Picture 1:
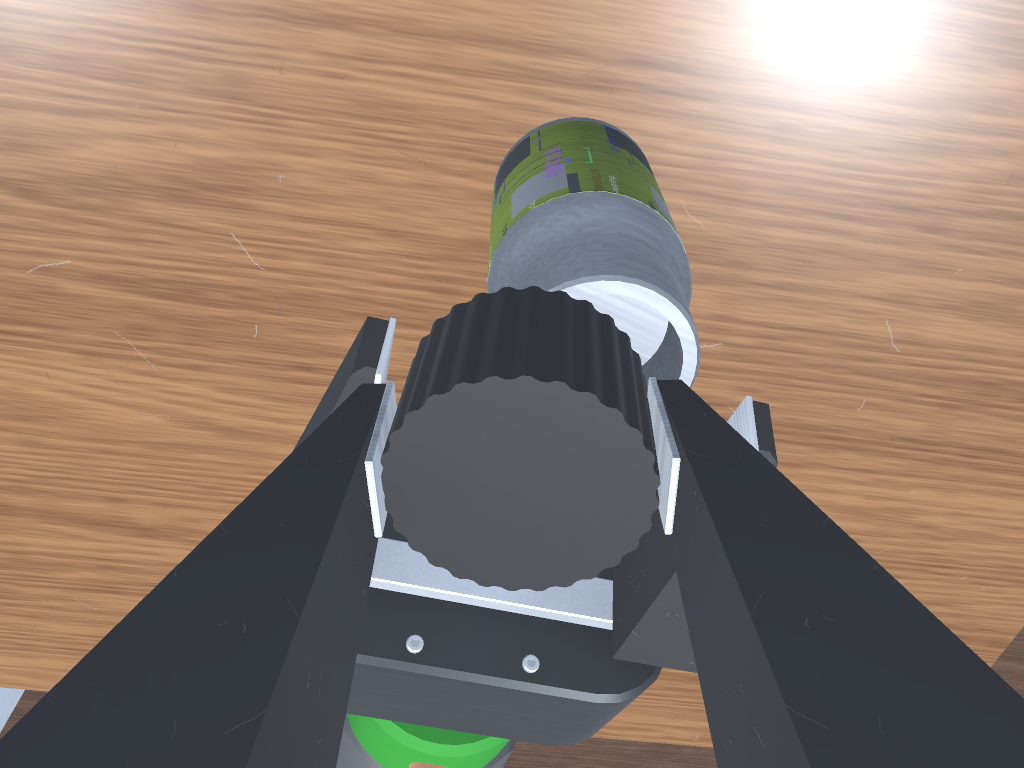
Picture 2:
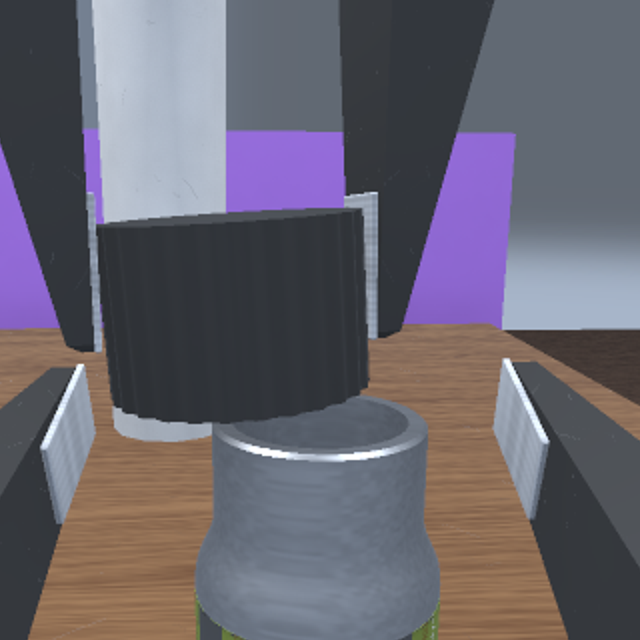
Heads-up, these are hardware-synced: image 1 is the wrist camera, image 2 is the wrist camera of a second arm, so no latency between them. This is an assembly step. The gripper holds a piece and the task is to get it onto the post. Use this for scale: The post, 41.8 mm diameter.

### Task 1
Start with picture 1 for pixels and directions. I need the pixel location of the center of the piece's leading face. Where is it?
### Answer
(526,392)
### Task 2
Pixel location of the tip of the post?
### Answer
(600,366)
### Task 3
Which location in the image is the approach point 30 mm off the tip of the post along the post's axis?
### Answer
(616,459)
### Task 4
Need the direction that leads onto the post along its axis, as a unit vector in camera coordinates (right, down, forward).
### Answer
[0.00, -0.57, 0.82]
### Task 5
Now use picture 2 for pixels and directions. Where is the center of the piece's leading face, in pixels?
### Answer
(241,385)
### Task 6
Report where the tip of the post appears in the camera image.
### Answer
(319,418)
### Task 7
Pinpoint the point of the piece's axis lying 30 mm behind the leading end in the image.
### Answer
(229,222)
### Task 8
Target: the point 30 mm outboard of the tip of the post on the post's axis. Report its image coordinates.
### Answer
(322,264)
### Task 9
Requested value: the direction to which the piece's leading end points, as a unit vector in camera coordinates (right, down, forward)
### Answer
[0.06, 0.97, 0.22]
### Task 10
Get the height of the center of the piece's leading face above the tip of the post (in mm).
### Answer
8 mm
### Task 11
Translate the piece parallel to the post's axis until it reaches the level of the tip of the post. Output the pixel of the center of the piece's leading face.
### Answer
(241,426)
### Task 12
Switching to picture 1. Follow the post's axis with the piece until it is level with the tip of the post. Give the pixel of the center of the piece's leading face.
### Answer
(526,370)
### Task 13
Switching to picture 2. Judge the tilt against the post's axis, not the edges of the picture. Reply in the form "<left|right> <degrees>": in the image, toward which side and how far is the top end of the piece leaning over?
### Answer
left 4
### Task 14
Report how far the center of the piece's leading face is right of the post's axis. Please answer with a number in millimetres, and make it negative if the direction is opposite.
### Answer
-15
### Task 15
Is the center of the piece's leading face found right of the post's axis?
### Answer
No
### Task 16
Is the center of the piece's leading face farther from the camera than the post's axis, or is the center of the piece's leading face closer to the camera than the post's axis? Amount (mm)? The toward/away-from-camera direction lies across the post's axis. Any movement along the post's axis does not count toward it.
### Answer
Closer, 5 mm
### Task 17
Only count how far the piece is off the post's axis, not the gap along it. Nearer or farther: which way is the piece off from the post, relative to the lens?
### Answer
Nearer
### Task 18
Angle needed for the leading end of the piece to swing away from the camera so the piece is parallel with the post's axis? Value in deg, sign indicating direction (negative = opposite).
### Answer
1
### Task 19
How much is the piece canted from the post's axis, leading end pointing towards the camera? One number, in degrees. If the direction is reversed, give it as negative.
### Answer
1
